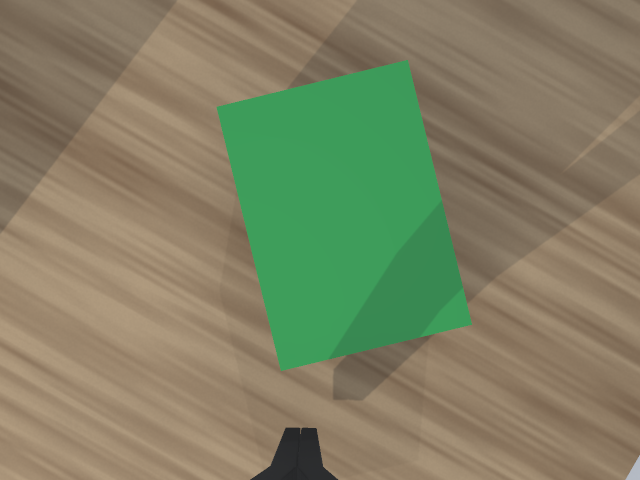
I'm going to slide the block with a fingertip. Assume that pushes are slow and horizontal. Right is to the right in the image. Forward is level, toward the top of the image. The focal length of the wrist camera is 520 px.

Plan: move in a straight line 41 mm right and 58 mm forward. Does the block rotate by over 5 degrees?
Yes
